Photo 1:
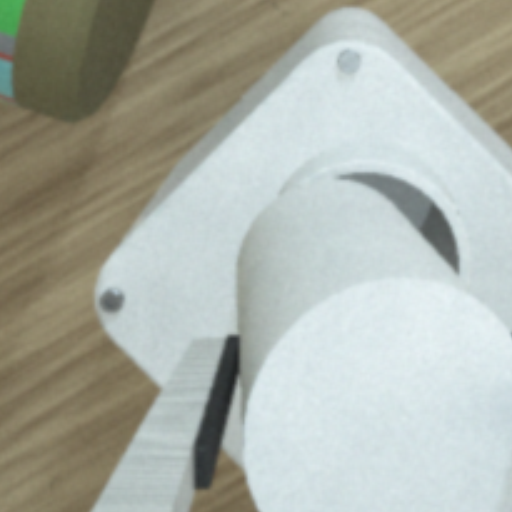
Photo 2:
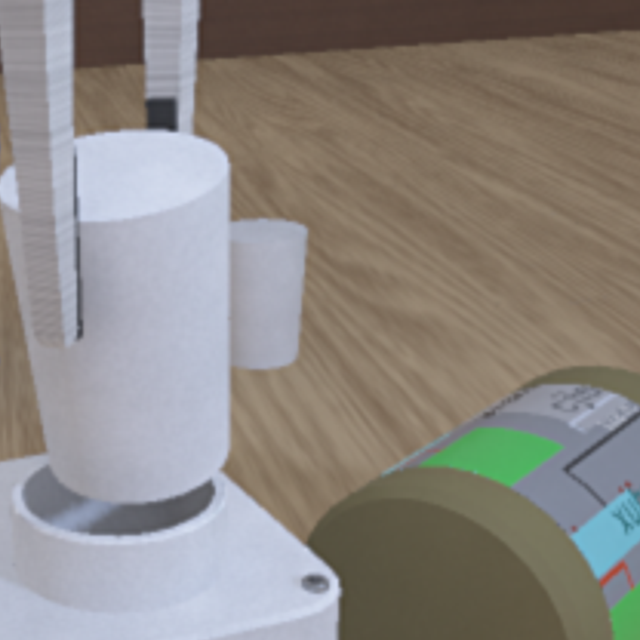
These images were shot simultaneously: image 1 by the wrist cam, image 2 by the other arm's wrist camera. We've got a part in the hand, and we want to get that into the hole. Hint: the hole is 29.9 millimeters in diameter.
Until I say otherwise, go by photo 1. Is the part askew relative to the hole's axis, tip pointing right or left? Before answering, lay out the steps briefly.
Tip at [327, 270]
30 mm back along its center line: [364, 360]
If it were straight, that would be at [321, 363]
The difference has a component of 43.7 px right
At about 8.24 px/mm, that's 43.7 / 8.24 = 5.3 mm
Its back end leans asin(5.3 / 30) = 10° that way, so its tip points left
So: Left
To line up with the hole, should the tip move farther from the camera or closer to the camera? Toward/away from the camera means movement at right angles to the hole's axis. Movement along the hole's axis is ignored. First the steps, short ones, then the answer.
Photo 1: tip at [327, 270], hole at [365, 266]
Photo 2: tip at [138, 449], hole at [117, 489]
Let g be the gap along the axis, d the offset away from photo 1's camera, and s the offset to the right in photo 1
s ≈ -5.9 mm
In photo 1 it looks 0.4 mm out along the axis: 0.35 g + 0.94 d + 0.05 s = 0.4
In photo 2 it looks 6.3 mm out along the axis: 0.89 g + 0.19 d - 0.41 s = 6.3
Solving: g = 4.6 mm, d = -1.0 mm
So: Farther
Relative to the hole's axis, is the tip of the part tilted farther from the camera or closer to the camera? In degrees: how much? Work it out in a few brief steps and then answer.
Tip at [327, 270]
30 mm back along its center line: [364, 360]
If it were straight, that would be at [321, 363]
The difference has a component of 2.0 px closer to the camera
At about 8.24 px/mm, that's 2.0 / 8.24 = 0.2 mm
Its back end leans asin(0.2 / 30) = 0° that way
So: 0°
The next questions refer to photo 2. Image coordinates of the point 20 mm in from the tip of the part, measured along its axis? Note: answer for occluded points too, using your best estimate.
[127, 337]
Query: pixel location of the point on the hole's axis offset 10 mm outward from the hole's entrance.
[116, 430]
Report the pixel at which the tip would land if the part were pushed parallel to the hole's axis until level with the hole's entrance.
[138, 475]
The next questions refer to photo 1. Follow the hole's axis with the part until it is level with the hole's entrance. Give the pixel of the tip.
[328, 259]
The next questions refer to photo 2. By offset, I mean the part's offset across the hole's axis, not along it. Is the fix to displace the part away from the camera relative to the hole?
No
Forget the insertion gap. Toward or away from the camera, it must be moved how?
Toward the camera
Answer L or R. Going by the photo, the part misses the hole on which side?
R
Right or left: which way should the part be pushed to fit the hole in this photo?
It should be pushed to the left.
